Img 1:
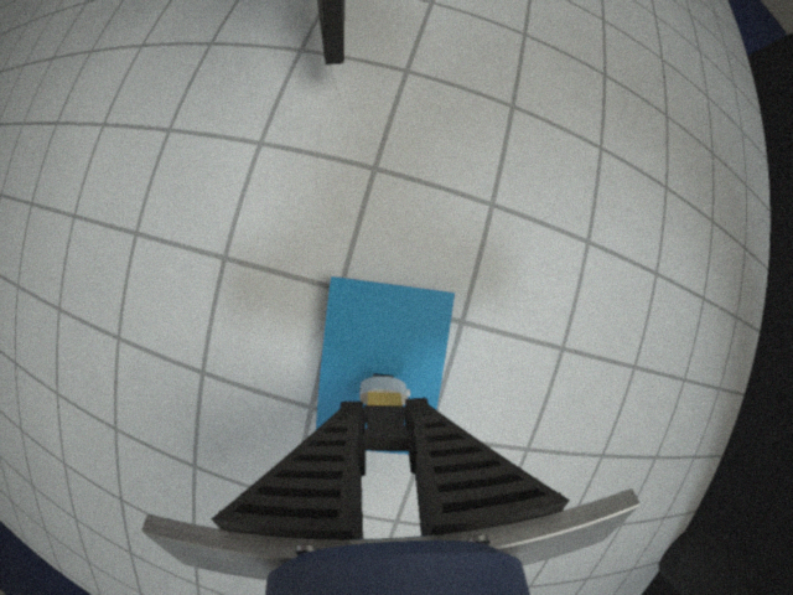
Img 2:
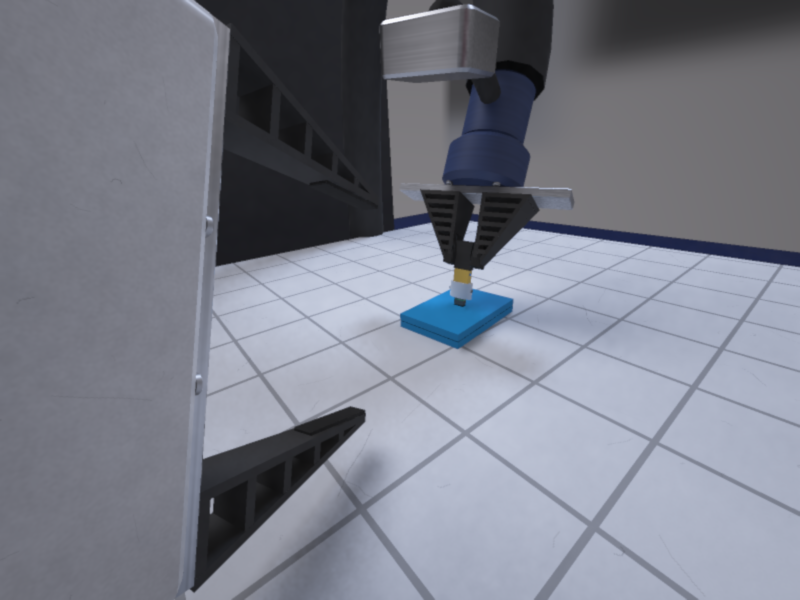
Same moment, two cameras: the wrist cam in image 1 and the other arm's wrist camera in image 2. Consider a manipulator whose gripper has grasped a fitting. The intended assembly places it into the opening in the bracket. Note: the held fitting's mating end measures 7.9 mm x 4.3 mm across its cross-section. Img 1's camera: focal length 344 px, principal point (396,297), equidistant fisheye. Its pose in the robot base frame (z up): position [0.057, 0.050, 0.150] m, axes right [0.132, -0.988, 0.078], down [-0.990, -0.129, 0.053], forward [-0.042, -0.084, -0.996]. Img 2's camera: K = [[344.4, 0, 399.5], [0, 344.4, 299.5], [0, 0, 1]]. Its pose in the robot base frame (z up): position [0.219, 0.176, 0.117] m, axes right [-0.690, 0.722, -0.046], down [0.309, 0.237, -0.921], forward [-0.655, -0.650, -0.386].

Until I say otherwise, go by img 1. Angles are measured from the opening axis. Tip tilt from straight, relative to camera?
7° toward the camera.

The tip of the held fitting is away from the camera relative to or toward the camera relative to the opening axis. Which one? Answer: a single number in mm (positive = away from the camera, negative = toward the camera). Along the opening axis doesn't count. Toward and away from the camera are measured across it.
0.1

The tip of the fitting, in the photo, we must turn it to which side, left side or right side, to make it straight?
left

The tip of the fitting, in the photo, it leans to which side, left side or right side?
right
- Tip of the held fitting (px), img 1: (383,379)
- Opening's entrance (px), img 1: (382,379)
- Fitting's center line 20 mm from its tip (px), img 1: (384,401)
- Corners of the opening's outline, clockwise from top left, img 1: (373,372), (393,375), (391,385), (371,383)
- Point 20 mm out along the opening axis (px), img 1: (384,395)
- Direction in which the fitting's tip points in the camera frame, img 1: [-0.06, -0.18, 0.98]
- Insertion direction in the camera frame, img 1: [-0.08, -0.05, 1.00]
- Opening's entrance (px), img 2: (459,304)
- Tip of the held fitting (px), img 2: (459,304)
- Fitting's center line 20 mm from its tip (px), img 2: (462,278)
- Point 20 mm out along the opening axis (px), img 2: (460,279)
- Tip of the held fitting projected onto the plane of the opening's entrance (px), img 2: (459,304)
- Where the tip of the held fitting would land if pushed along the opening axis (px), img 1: (383,379)
